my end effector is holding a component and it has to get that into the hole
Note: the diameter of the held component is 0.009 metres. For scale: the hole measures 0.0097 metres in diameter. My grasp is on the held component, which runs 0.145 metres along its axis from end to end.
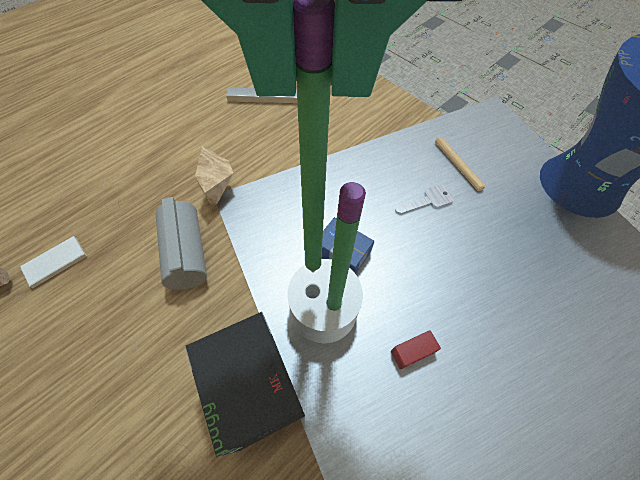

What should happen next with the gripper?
It's lined up and straight, so push it straight in.
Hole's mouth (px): (312, 291)
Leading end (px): (313, 272)
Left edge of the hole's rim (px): (305, 291)
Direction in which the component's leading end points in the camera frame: [-0.01, 0.49, 0.87]
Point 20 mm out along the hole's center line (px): (312, 279)
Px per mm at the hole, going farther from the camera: 1.5
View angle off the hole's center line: 20 deg
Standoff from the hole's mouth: 3.1 cm
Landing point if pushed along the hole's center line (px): (313, 291)
